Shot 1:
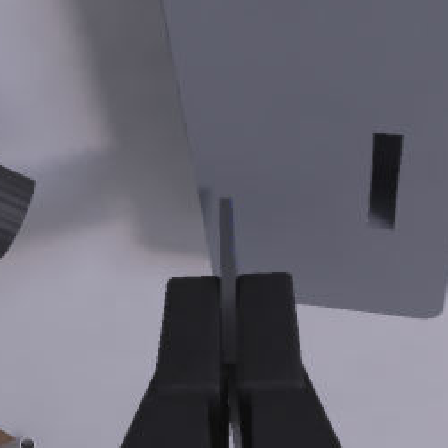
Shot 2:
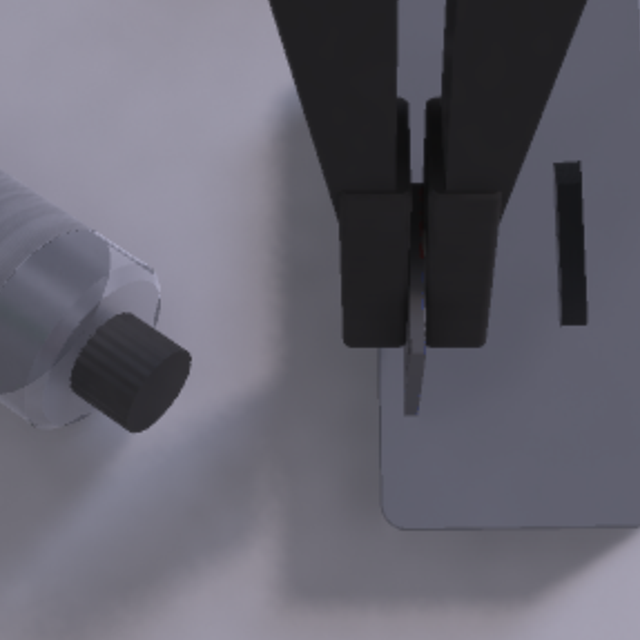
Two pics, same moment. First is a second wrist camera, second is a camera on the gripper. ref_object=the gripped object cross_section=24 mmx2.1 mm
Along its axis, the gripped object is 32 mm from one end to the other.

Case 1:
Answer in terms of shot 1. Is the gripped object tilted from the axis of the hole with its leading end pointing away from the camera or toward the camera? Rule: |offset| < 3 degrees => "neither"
away

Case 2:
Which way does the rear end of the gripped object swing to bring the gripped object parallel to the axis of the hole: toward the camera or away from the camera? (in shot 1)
away

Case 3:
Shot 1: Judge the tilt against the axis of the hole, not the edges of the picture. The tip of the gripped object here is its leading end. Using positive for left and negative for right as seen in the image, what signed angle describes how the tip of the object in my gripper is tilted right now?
10°

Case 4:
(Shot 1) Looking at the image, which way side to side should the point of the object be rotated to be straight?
Right

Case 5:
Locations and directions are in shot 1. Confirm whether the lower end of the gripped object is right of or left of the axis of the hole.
left

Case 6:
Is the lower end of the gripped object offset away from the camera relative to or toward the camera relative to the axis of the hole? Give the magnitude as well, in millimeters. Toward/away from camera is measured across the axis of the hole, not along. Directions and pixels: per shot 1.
away, 17.4 mm

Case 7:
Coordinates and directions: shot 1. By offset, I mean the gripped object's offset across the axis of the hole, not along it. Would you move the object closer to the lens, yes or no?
Yes
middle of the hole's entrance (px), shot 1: (383, 184)
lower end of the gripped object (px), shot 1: (230, 244)
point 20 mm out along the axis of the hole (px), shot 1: (374, 297)
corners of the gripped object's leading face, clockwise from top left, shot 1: (219, 197), (231, 196), (240, 286), (229, 287)
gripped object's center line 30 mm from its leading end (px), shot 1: (235, 398)
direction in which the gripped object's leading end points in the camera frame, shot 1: [0.03, -0.68, 0.73]
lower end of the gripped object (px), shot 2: (410, 341)
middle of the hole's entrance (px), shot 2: (570, 242)
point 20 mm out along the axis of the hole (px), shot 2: (564, 211)
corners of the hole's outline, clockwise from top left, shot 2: (552, 162), (580, 160), (588, 324), (559, 326)
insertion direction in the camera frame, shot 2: [0.20, 0.15, 0.97]
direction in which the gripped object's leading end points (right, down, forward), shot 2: [0.00, 0.31, 0.95]
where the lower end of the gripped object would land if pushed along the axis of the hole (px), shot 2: (415, 345)
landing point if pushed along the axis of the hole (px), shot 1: (235, 220)

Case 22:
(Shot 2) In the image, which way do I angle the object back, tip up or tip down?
Tip up

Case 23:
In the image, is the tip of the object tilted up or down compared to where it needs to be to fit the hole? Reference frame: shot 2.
down
